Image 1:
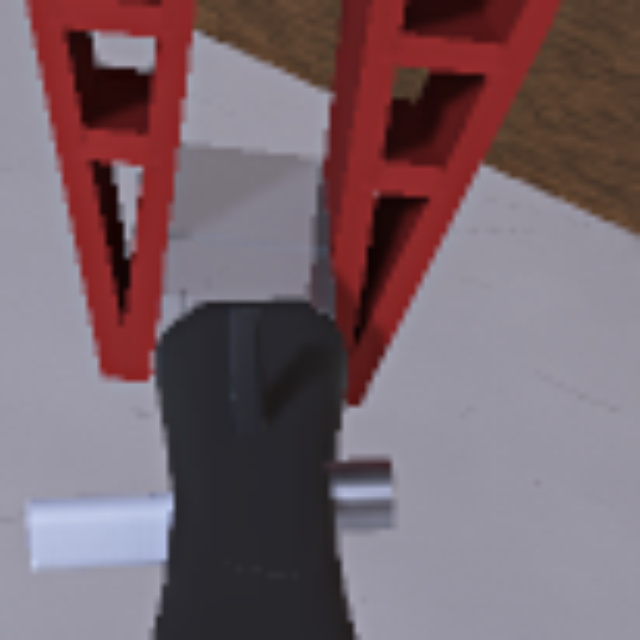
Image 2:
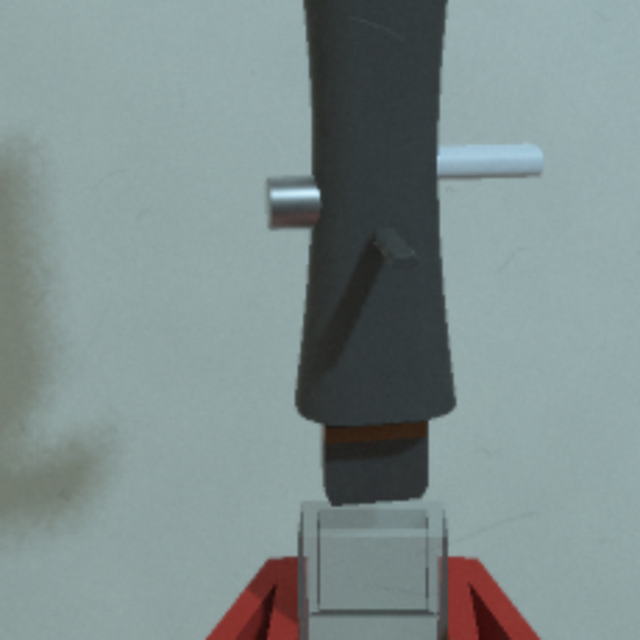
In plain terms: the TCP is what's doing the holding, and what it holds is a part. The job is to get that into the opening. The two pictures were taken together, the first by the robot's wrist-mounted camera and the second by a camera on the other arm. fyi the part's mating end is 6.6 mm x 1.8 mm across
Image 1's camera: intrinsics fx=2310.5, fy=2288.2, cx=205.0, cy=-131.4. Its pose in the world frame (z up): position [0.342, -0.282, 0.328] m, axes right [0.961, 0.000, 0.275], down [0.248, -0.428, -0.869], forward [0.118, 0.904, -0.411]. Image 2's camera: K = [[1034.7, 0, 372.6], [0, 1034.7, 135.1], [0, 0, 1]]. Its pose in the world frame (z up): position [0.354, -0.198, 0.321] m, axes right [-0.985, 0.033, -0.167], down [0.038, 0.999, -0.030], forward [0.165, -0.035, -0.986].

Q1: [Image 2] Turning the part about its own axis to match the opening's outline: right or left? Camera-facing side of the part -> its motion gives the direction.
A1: Left
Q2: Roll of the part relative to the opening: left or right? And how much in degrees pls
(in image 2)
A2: 10° right
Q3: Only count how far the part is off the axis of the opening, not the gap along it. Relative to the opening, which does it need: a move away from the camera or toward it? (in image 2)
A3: away
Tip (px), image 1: (250, 313)
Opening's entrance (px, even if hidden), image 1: (244, 343)
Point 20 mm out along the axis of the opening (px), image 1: (245, 533)
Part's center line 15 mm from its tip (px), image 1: (252, 451)
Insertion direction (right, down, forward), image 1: [0.01, -0.27, 0.96]
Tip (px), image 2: (374, 497)
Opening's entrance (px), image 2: (373, 518)
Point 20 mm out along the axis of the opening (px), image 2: (373, 231)
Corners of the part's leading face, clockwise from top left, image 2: (329, 495), (416, 488), (421, 499), (332, 506)
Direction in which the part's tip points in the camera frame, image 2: [0.00, 0.99, 0.13]
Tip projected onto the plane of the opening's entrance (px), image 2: (374, 545)
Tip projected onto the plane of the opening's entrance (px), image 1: (250, 286)
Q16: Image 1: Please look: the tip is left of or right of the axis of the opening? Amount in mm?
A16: 0.3 mm right
